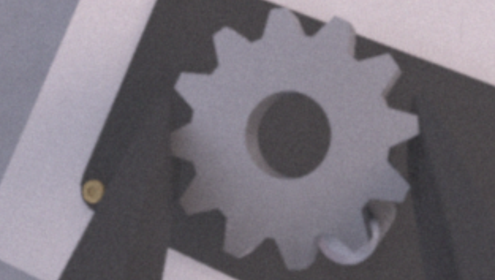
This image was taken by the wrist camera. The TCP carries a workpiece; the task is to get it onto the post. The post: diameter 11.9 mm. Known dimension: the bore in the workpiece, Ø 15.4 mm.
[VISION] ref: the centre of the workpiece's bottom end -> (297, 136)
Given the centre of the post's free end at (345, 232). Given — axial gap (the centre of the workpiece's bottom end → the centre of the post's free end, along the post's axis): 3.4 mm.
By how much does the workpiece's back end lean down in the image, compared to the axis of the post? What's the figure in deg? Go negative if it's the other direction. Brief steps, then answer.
Leading end at (297, 136)
10 mm back along its center line: (287, 134)
If it were straight, that would be at (287, 134)
The difference has a component of 0.0 px down in the image
At about 5.83 px/mm, that's 0.0 / 5.83 = 0.0 mm
Its back end leans asin(0.0 / 10) = 0° that way
Answer: 0
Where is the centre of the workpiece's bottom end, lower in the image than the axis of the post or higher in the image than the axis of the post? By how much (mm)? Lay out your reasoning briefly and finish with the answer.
Leading end at (297, 136), post at (345, 232)
Gap along the axis ≈ 3.4 mm
Pushed straight on, it lands at (300, 136)
Its miss has a component of 95.3 px up in the image
Scale that way ≈ 5.46 px/mm
Offset = 95.3 / 5.46 = 17.5 mm
Answer: Higher, 17.5 mm
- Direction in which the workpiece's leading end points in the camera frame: [0.19, 0.18, 0.97]
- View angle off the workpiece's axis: 10°
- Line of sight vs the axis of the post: 9°
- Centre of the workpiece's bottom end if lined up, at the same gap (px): (343, 233)
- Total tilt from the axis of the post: 0°
